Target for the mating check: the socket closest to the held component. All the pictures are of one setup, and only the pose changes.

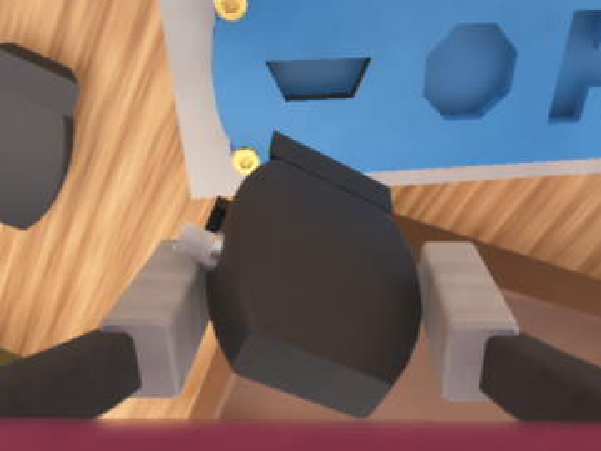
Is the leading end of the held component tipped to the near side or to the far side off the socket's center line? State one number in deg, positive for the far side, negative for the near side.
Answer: +4
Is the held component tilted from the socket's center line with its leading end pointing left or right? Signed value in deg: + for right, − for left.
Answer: +8
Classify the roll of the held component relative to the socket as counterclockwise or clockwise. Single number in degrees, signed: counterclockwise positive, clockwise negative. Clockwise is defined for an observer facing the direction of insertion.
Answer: -27
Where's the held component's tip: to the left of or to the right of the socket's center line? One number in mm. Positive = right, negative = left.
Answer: -5.7
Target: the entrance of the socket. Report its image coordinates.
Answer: (319,80)
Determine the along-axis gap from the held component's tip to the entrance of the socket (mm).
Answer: 39.6

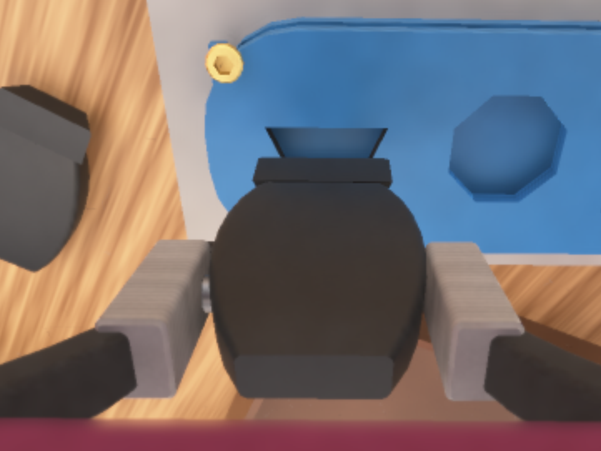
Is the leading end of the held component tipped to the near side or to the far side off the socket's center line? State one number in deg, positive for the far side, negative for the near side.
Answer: 0
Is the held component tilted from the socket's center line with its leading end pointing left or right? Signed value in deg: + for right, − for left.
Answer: 0
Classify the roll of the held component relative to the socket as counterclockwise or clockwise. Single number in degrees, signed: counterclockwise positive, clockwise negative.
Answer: 0
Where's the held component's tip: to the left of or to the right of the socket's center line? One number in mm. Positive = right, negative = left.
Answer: -0.2
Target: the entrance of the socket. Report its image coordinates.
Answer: (326,150)
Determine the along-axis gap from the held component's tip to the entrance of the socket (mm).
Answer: 13.3

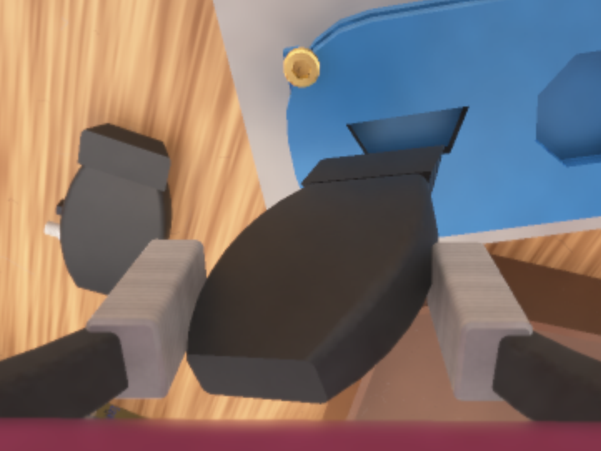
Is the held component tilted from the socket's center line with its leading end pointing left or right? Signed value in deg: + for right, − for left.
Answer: +21
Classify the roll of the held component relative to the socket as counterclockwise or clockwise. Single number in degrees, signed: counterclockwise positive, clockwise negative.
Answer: +7
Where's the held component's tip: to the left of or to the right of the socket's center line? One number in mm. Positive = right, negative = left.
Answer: -5.3
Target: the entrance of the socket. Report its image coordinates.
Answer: (408,137)
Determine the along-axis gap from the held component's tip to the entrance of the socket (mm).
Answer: 16.1

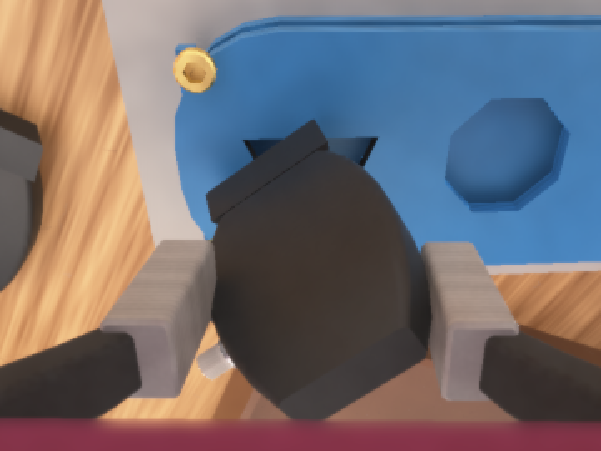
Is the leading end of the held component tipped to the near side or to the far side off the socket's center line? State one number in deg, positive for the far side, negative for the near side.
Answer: -2
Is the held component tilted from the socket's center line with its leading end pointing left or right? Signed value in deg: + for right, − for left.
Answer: -11
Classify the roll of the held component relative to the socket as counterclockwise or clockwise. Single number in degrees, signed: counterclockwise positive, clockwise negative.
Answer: +31
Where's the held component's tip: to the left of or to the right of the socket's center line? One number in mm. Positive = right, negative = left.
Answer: -7.1
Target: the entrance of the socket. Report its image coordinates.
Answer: (311,162)
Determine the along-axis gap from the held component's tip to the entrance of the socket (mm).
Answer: 2.1

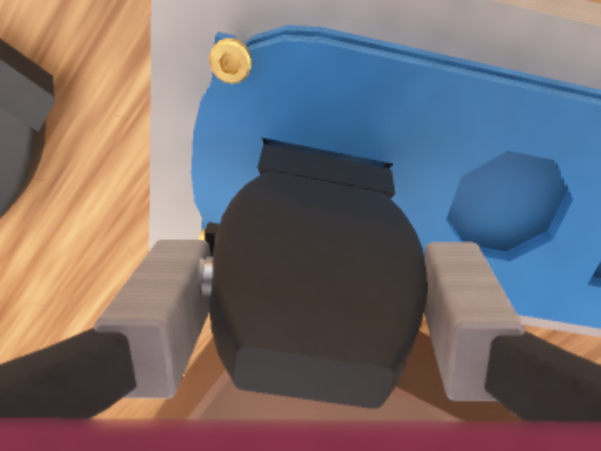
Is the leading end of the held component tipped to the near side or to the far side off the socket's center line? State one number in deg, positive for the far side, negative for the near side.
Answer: 0
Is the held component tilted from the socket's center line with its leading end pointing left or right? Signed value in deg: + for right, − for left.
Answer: 0
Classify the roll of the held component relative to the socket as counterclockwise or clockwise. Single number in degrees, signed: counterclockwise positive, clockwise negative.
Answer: 0
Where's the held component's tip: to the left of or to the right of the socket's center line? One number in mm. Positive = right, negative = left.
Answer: +0.1
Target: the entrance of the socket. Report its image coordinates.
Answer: (323,173)
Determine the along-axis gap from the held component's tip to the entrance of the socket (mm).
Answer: 1.5
